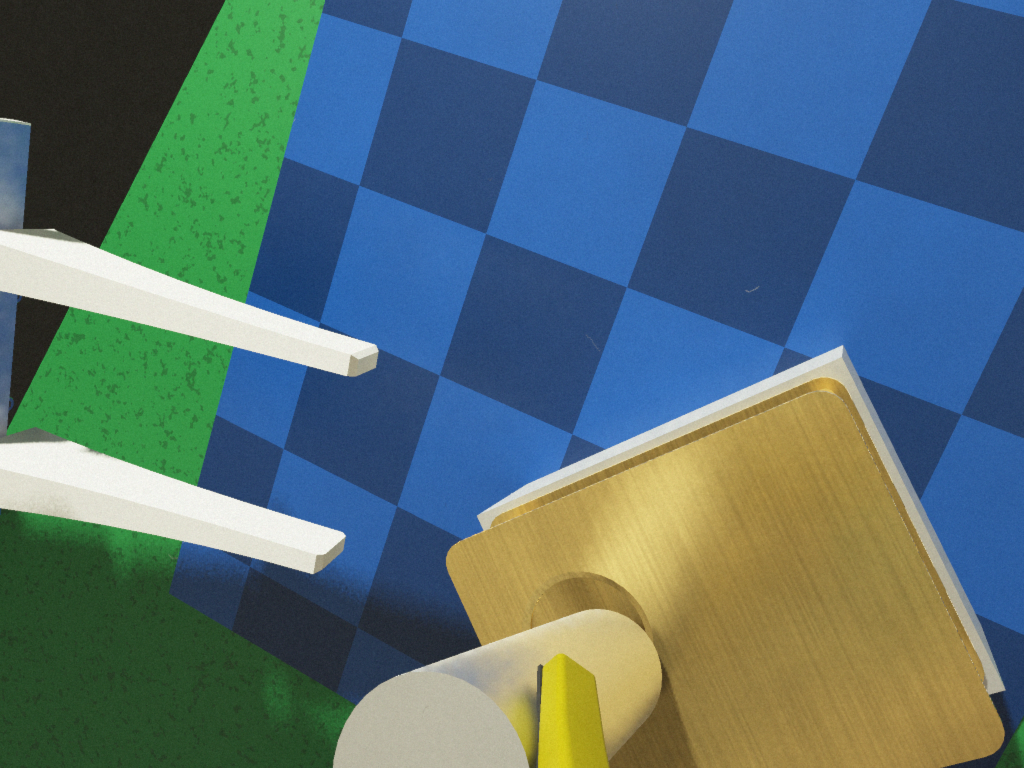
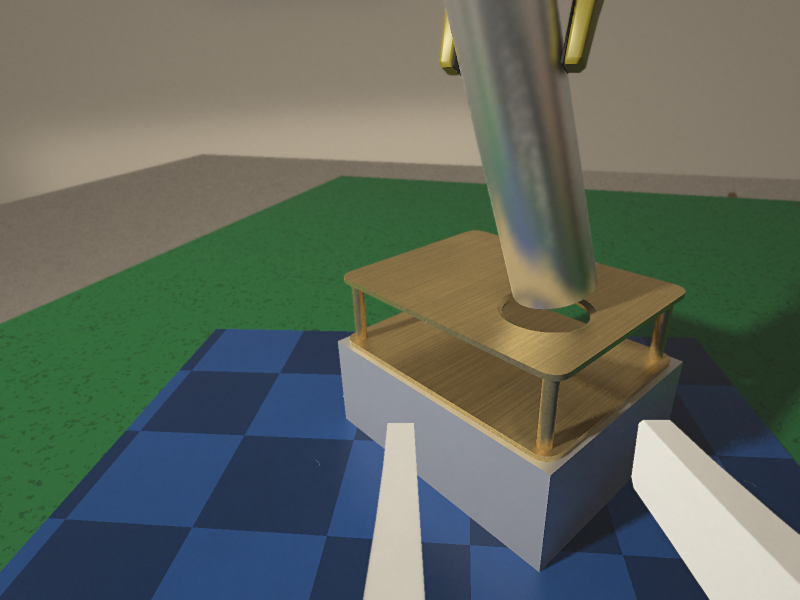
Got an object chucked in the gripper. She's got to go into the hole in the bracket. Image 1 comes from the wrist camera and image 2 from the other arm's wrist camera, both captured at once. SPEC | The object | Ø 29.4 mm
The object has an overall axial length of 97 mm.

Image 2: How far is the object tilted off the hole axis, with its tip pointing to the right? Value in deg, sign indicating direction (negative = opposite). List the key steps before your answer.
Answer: Tip at (553, 286)
50 mm back along its center line: (528, 149)
If it were straight, that would be at (568, 140)
The difference has a component of 39.0 px to the left
At about 3.31 px/mm, that's 39.0 / 3.31 = 11.8 mm
Its back end leans asin(11.8 / 50) = 14° that way, so its tip points to the right
Answer: +14

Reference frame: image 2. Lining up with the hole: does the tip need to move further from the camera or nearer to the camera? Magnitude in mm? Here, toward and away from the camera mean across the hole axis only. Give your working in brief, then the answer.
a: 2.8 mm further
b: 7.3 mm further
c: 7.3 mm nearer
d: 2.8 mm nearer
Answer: Image 2: tip at (553, 286), hole at (545, 309)
Image 1: tip at (600, 672), hole at (585, 638)
Let g be the gap along the axis, d the offset away from image 2's camera, and s the offset to the right in image 2
s ≈ 2.0 mm
In image 2 it looks 8.3 mm out along the axis: 0.9 g + 0.44 d = 8.3
In image 1 it looks 7.4 mm across the axis (right is positive): 1.0 d + 0.04 s = 7.4
Solving: g = 5.6 mm, d = 7.3 mm
Answer: c

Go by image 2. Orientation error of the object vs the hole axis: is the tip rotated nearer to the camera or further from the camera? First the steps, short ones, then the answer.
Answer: If it were straight, the object would be seen about 66° from end-on
It's seen about 60° from end-on
Its back end leans 66 - 60 = 6° nearer to the camera, so its tip points further from the camera
Answer: further

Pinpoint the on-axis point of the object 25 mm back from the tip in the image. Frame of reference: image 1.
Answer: (572, 690)

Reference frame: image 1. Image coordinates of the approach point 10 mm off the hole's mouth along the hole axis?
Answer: (573, 654)

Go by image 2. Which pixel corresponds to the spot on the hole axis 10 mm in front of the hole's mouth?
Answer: (548, 282)

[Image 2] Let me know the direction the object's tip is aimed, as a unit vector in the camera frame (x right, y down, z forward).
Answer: [0.30, 0.84, 0.46]

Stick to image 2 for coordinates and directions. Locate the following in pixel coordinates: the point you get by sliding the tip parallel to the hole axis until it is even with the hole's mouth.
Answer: (552, 300)

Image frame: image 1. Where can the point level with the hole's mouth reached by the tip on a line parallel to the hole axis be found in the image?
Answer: (606, 662)

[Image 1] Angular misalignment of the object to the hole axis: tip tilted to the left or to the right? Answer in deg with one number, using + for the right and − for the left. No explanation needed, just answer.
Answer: -1

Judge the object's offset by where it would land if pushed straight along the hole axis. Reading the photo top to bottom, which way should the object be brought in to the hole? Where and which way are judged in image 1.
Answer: Toward the top

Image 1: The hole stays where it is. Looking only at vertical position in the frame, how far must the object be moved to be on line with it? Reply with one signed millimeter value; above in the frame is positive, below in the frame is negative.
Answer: +5.5 mm
